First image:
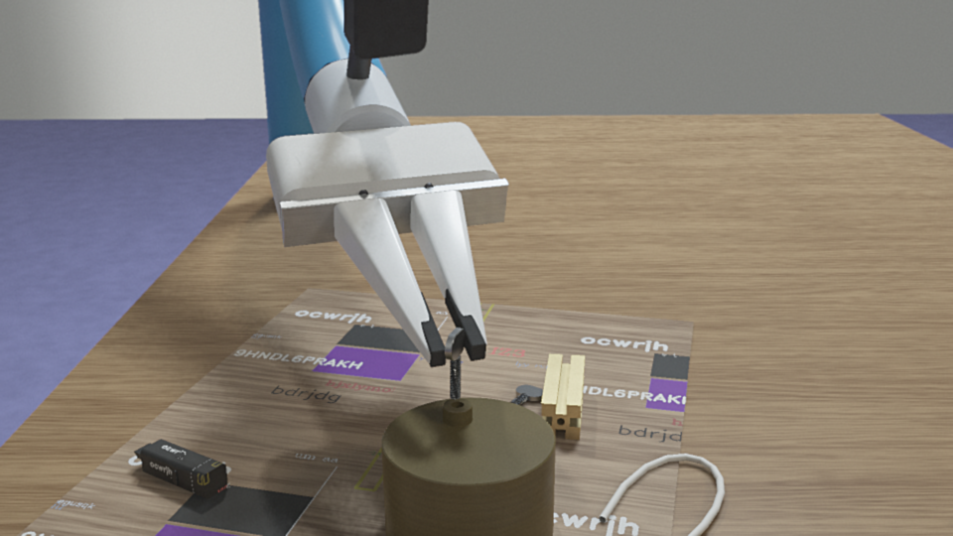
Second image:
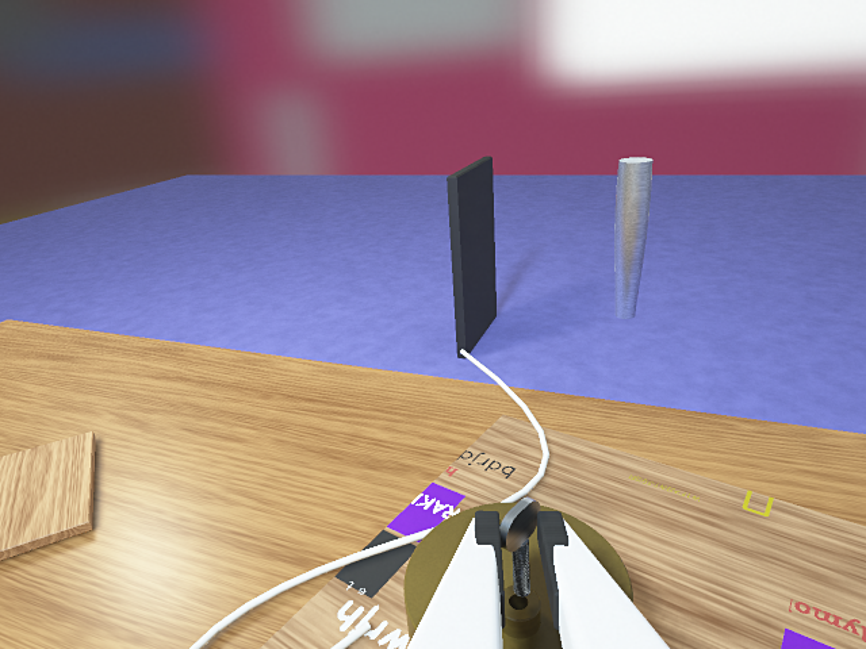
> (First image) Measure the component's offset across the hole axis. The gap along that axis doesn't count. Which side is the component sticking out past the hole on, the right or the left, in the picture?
left

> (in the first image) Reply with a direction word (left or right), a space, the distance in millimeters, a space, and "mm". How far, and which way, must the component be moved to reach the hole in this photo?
right 1 mm
